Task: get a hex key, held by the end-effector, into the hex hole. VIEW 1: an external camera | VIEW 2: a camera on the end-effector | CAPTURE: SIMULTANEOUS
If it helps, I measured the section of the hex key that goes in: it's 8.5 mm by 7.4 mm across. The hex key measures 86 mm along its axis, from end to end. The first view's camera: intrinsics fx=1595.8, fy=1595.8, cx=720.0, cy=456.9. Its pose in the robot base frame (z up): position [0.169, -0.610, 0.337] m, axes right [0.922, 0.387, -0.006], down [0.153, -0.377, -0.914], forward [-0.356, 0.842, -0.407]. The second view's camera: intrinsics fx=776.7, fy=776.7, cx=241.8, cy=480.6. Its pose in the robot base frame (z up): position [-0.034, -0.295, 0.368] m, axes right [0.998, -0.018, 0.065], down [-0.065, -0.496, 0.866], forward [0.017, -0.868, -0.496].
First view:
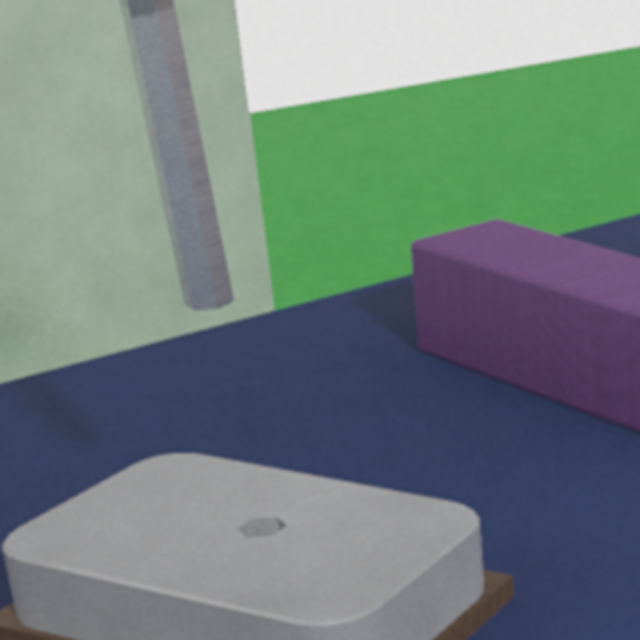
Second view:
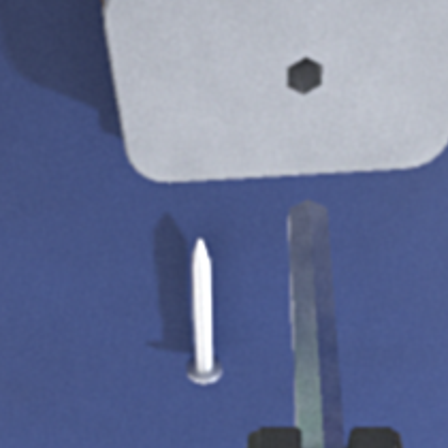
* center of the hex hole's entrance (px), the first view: [261, 527]
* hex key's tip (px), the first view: [210, 304]
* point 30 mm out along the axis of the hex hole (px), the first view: [241, 374]
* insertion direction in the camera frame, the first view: [0.01, 0.91, 0.41]
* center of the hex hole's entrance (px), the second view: [304, 76]
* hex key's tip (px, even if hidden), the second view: [307, 215]
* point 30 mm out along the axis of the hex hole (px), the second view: [320, 166]
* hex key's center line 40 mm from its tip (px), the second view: [316, 382]
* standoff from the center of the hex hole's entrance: 42.7 mm
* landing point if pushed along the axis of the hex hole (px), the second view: [286, 80]
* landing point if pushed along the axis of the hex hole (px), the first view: [241, 525]
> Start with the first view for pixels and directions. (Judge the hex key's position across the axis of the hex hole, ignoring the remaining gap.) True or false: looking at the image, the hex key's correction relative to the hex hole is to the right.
True
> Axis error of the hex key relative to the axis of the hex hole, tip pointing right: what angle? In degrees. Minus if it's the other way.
3
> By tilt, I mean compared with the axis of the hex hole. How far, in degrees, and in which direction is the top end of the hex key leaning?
3° to the left
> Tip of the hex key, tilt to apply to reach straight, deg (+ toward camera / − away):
-2°
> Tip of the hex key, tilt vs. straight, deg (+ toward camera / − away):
2°
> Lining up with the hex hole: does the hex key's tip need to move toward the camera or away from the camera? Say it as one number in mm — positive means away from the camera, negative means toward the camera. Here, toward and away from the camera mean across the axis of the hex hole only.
-2.0
